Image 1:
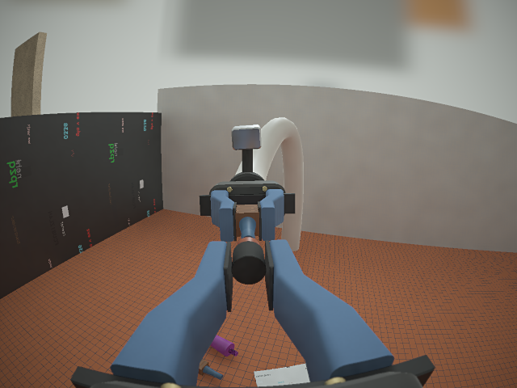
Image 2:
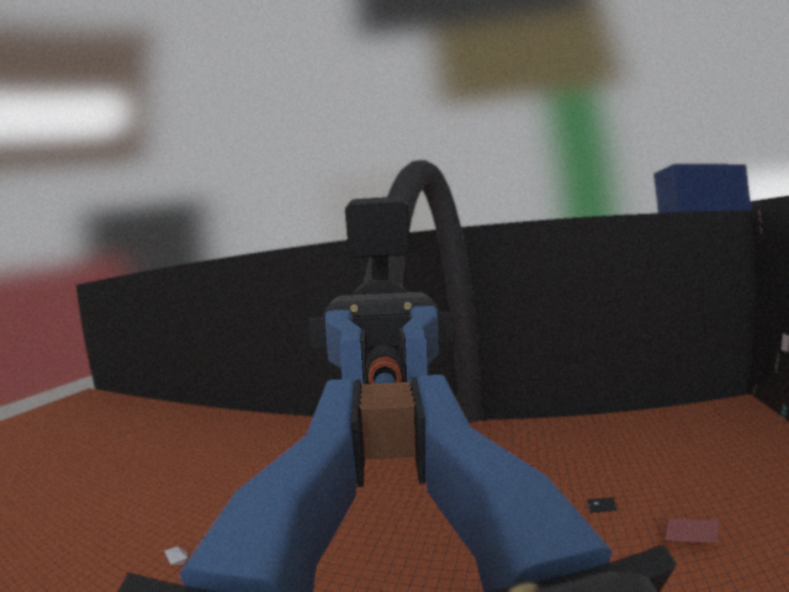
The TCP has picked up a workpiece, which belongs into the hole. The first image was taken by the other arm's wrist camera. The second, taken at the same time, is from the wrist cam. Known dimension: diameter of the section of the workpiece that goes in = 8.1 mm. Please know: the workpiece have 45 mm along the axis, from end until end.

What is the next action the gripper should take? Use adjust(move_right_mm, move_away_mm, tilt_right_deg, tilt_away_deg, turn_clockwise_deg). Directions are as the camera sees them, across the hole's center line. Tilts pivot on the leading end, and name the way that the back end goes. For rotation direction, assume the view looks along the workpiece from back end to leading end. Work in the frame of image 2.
adjust(0.2, 0.3, 0, 0, 0)
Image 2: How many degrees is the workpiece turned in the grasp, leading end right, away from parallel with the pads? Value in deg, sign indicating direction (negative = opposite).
-1
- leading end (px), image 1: (248, 241)
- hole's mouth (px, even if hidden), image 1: (248, 247)
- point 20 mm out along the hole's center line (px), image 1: (247, 232)
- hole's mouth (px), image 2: (385, 377)
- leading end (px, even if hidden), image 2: (384, 382)
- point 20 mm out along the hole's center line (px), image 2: (386, 395)
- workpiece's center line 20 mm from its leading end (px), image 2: (386, 401)
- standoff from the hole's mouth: 7.0 mm
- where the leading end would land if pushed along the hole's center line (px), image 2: (384, 377)
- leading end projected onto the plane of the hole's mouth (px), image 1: (248, 247)
